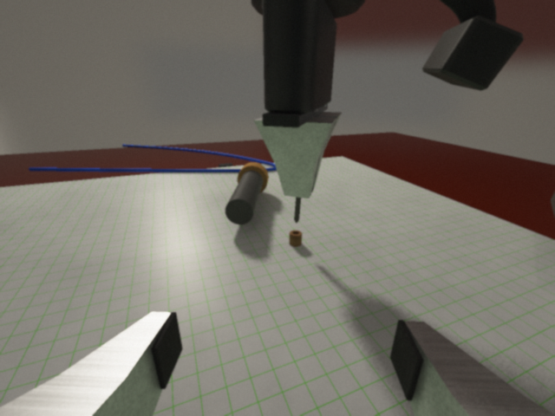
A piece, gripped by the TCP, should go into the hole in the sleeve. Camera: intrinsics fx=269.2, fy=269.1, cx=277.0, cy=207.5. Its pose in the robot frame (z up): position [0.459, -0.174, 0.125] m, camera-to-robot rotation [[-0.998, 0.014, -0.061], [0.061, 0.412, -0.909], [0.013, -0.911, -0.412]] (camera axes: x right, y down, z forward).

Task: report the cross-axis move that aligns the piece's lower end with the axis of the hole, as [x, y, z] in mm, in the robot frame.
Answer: [0.1, 0.2, 0.0]
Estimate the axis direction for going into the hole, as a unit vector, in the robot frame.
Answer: [0.00, 0.00, -1.00]
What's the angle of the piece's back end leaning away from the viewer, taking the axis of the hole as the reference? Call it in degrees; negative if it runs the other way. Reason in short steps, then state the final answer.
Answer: Tip at (296, 222)
20 mm back along its center line: (298, 198)
If it were straight, that would be at (297, 198)
The difference has a component of 0.5 px away from the viewer
At about 0.51 px/mm, that's 0.5 / 0.51 = 1.0 mm
Its back end leans asin(1.0 / 20) = 3° that way, so its tip points toward the viewer
=> 3
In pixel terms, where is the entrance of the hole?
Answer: (295, 232)
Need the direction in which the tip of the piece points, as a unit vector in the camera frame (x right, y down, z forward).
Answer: [-0.05, 0.93, 0.37]
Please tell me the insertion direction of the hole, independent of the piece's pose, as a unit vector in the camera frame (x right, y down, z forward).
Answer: [-0.01, 0.91, 0.41]
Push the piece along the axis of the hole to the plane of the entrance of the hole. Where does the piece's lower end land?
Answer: (295, 232)
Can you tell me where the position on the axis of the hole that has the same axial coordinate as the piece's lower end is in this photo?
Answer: (296, 222)
